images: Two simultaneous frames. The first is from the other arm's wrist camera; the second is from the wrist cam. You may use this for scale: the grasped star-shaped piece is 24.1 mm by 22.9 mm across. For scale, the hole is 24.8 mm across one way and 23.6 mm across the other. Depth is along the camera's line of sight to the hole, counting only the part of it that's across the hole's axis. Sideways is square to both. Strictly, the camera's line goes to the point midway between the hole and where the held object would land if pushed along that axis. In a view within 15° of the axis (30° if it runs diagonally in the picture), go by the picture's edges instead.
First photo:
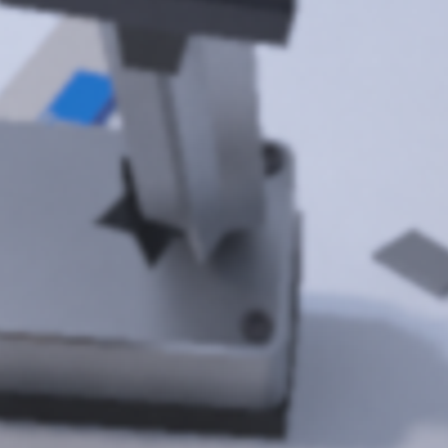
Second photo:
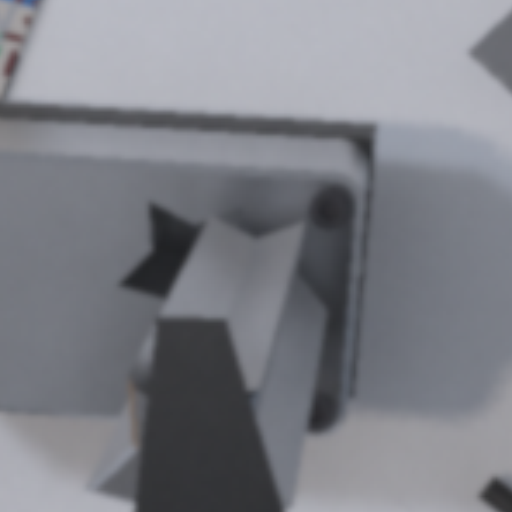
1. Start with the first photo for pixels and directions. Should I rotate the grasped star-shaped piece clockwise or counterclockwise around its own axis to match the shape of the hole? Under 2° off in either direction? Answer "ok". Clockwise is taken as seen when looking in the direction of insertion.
ok
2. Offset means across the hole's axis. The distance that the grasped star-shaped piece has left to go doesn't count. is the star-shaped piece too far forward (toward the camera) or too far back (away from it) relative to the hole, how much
too far forward, 2.9 mm
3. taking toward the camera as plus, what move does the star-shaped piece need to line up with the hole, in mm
-2.9 mm
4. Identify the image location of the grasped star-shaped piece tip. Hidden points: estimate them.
(207, 203)
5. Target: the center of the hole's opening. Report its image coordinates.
(155, 208)
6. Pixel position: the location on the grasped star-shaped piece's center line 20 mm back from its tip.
(199, 149)
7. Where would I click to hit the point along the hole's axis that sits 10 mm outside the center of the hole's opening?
(150, 182)
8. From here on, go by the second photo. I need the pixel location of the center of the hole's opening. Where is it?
(192, 267)
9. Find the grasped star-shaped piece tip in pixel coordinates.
(254, 280)
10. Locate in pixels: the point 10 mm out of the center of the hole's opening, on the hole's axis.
(184, 282)
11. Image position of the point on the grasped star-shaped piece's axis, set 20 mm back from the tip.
(242, 313)
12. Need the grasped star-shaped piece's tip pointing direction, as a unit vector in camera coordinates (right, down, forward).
[0.15, -0.33, 0.93]
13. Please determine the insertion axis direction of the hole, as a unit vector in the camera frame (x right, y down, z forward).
[0.15, -0.33, 0.93]
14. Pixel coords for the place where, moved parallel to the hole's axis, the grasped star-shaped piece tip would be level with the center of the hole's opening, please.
(256, 273)
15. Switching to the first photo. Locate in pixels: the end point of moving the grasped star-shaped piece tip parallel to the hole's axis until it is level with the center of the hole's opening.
(208, 213)
